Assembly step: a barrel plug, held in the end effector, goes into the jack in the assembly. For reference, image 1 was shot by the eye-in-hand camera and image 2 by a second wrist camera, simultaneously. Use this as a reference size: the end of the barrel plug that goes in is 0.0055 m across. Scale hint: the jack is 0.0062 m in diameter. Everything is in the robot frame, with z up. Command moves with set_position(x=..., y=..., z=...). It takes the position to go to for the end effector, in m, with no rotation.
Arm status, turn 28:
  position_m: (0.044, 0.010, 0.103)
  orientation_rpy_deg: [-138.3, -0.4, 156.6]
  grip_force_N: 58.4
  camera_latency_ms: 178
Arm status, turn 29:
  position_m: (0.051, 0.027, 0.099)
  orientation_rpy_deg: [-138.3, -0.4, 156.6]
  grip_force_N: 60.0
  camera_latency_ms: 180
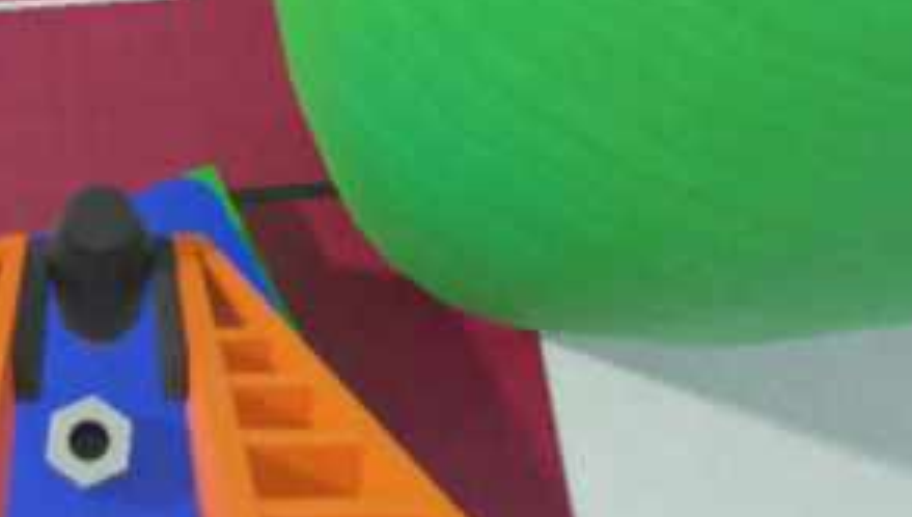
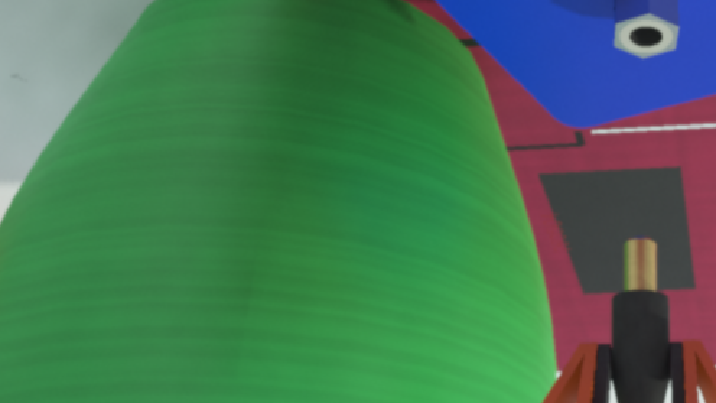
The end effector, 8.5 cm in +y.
set_position(x=0.051, y=0.112, z=0.099)
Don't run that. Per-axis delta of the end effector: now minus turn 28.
(0.007, 0.017, -0.004)
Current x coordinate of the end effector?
0.051 m
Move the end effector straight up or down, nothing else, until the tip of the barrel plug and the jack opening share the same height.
set_position(x=0.051, y=0.027, z=0.060)
